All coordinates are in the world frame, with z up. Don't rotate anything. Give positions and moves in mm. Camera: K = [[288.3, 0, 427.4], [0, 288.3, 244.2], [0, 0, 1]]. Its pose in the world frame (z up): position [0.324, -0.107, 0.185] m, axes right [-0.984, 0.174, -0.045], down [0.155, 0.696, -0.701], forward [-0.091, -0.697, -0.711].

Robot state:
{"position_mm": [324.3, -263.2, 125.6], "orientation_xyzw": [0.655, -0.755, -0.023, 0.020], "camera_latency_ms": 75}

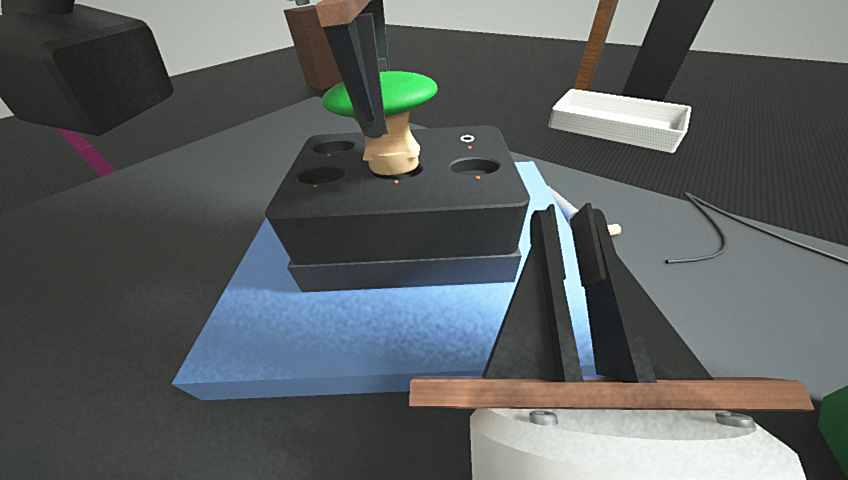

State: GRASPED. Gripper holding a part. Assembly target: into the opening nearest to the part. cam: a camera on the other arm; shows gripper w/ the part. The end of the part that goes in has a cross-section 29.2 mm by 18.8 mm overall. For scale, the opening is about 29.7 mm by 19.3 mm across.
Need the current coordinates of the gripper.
[324.3, -263.2, 125.6]
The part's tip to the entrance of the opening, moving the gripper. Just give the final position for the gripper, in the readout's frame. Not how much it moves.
[322.7, -264.5, 122.3]
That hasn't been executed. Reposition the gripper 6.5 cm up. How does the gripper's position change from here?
[0.0, 0.0, 65.0]
